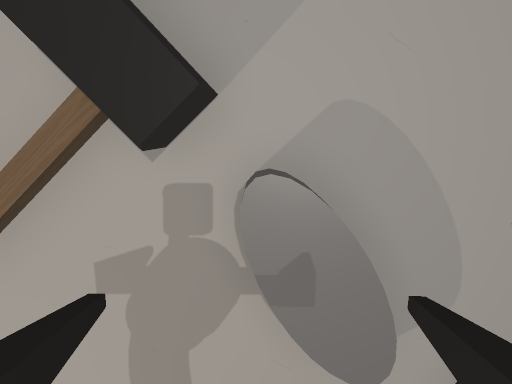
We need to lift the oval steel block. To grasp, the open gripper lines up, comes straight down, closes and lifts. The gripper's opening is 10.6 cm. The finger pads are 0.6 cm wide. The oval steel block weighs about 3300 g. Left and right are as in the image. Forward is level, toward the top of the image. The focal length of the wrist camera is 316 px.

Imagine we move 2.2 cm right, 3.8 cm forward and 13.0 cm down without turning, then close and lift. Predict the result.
The fingers miss it, and close on air.
